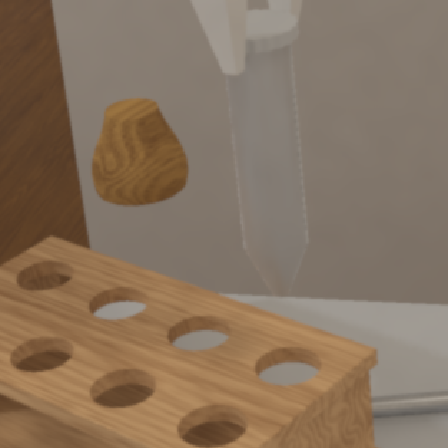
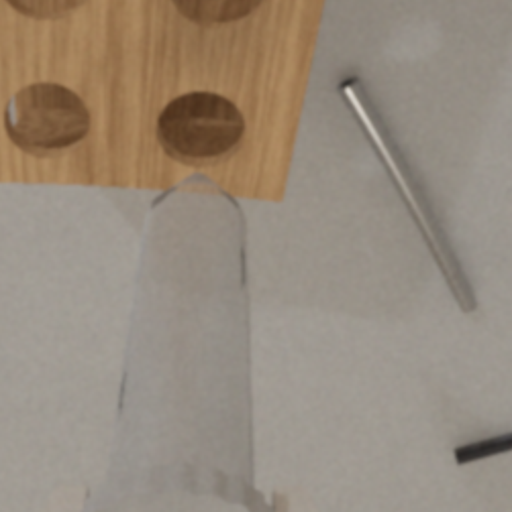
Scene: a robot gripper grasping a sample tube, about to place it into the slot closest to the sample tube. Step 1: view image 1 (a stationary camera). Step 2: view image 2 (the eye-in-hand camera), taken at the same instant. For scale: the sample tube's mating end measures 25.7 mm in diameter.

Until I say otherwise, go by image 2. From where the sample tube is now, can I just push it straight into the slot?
Yes. It's lined up and straight, so push it straight in.
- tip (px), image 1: [280, 293]
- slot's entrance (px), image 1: [287, 365]
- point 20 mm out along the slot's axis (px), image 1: [283, 324]
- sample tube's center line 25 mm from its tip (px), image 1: [275, 239]
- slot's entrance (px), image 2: [201, 130]
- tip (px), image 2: [198, 182]
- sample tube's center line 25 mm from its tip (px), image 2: [194, 231]
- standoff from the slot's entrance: 34.5 mm
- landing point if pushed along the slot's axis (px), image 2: [201, 130]
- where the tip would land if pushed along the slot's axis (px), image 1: [287, 365]
